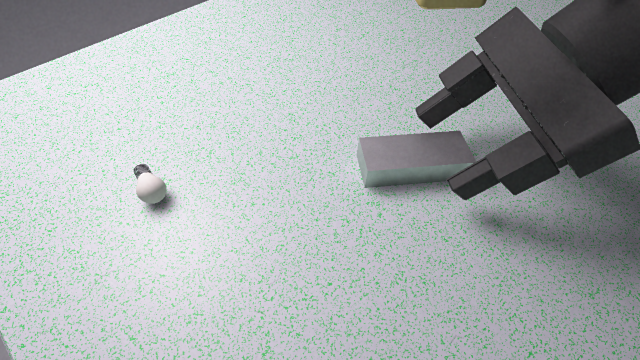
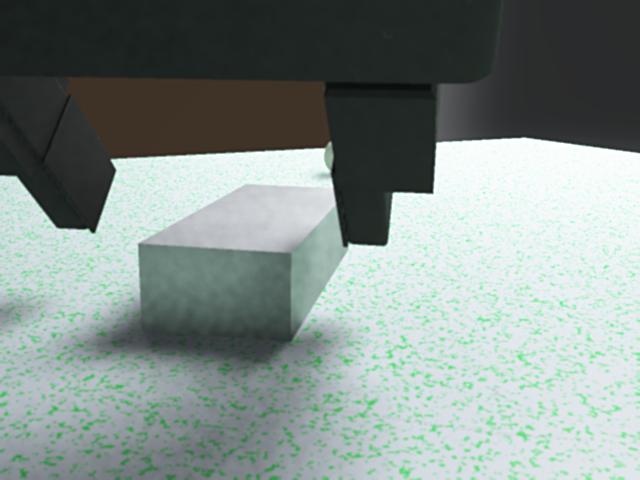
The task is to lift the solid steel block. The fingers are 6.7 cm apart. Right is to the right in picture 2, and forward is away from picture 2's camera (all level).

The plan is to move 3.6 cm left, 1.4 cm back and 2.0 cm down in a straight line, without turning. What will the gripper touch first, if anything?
The solid steel block
